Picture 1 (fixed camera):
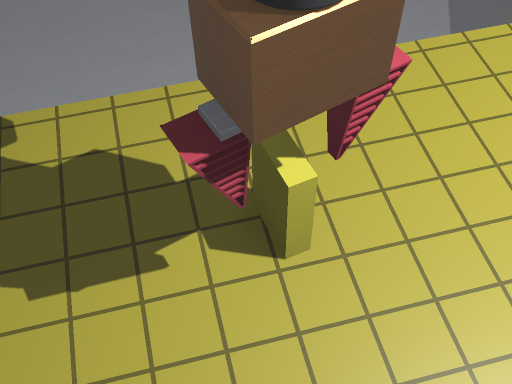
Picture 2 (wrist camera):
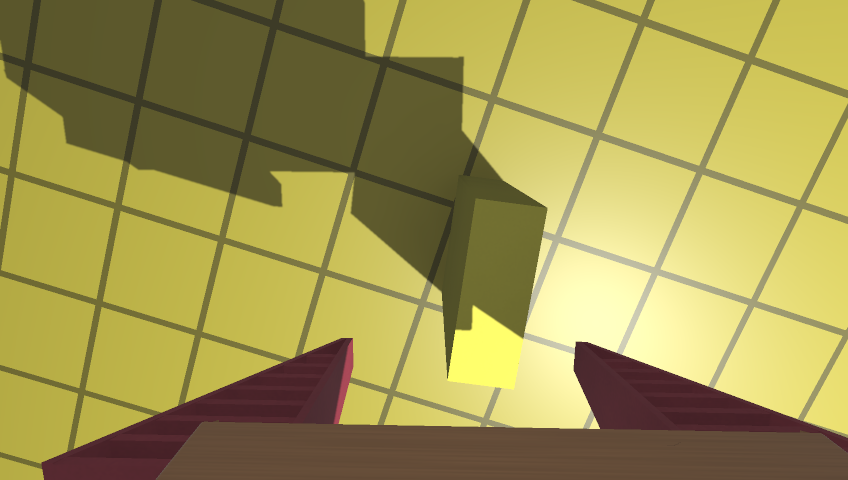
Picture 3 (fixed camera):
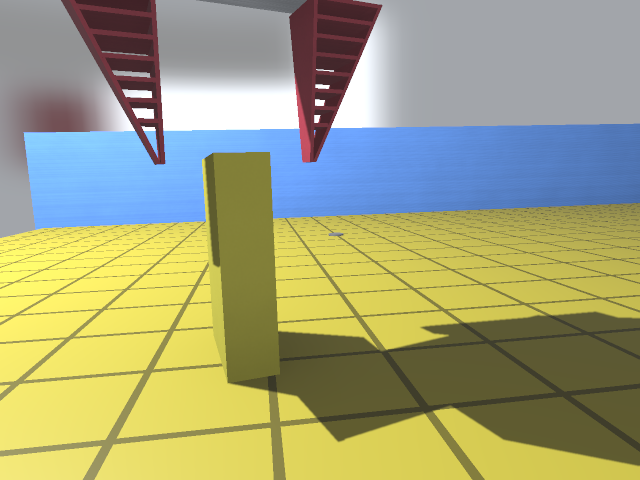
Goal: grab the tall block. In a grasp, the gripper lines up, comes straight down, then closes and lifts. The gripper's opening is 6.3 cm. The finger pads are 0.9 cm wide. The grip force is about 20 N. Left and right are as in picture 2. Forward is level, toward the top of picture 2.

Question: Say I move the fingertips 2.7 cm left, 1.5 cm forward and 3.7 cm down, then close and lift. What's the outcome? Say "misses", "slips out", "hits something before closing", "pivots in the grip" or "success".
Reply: hits something before closing
